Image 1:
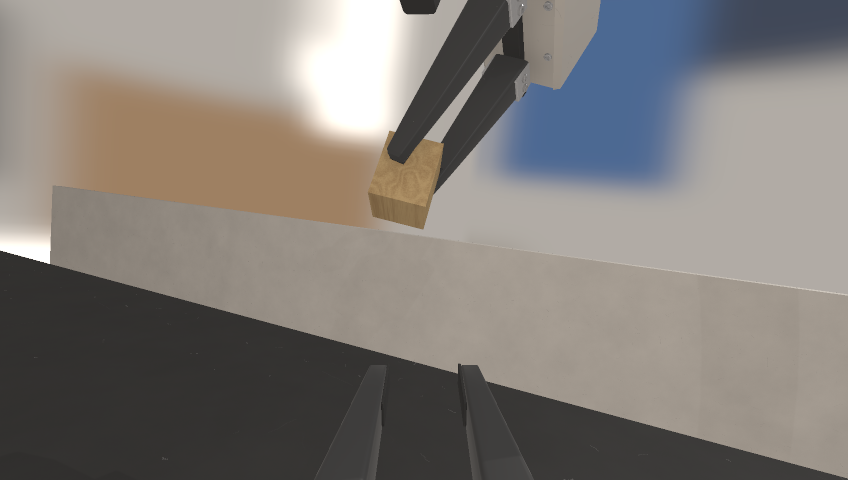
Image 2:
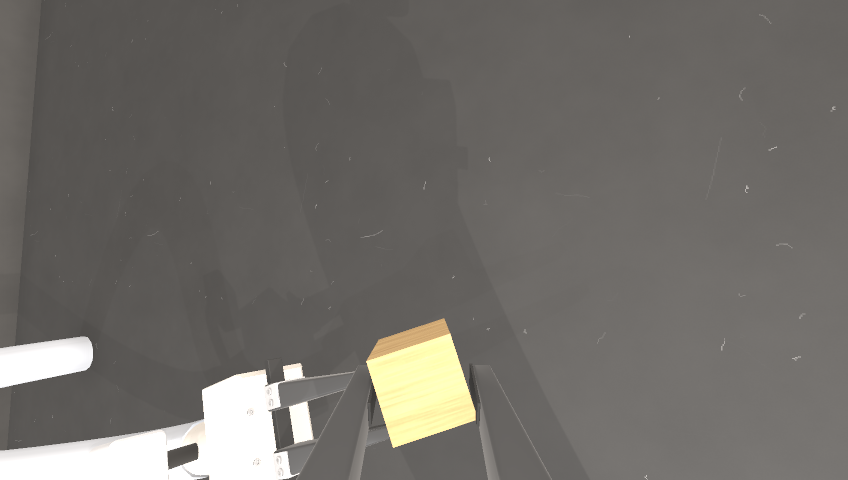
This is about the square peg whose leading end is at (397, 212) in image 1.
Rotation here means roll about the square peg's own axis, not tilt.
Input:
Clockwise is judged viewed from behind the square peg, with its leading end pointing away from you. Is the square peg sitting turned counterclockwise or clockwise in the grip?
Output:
Counterclockwise

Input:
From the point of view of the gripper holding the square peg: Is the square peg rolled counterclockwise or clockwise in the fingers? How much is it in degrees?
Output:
Counterclockwise, 18°

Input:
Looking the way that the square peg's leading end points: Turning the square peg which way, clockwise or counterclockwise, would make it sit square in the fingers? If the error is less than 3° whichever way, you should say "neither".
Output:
Clockwise

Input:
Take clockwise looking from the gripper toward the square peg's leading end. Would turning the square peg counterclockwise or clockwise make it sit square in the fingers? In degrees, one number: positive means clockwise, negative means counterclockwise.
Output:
18
